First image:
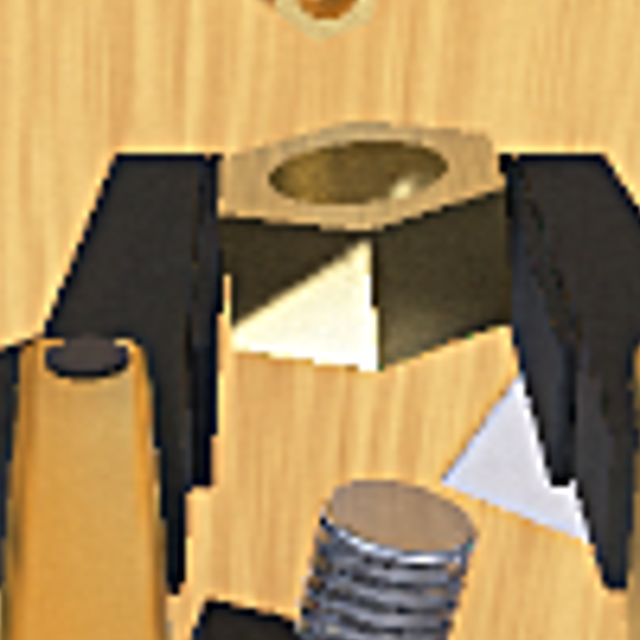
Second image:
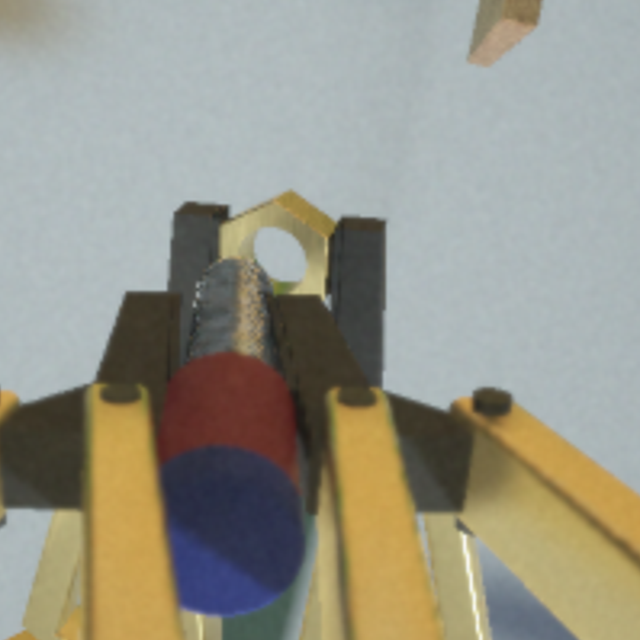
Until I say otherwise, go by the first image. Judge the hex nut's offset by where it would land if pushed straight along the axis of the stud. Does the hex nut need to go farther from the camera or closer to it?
Farther from the camera, by 1 mm.

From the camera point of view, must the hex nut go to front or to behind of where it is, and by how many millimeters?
To behind, 1 mm

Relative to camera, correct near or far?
Far

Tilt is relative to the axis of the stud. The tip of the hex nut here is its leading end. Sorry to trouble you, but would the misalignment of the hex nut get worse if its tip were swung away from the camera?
Yes

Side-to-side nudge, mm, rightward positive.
6 mm

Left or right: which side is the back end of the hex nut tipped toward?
Left
